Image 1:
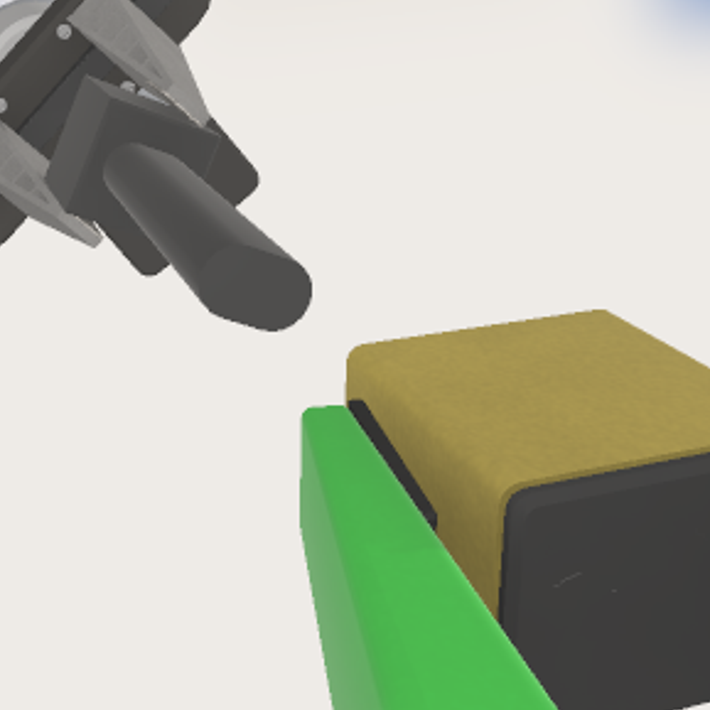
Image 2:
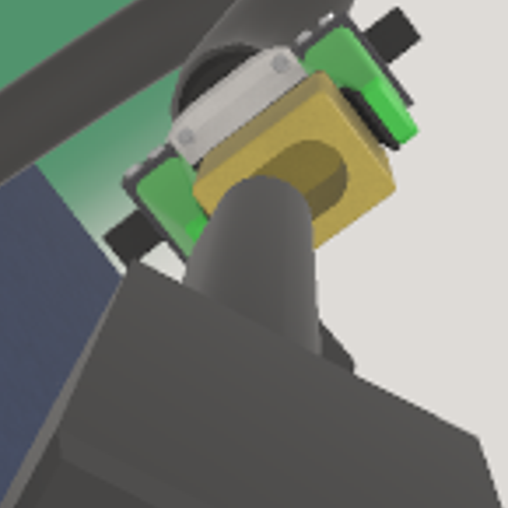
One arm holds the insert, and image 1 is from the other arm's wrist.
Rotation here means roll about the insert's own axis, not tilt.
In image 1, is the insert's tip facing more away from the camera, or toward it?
toward
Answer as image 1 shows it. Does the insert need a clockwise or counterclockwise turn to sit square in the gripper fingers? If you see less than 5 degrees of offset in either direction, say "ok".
clockwise
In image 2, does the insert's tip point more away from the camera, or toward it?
away
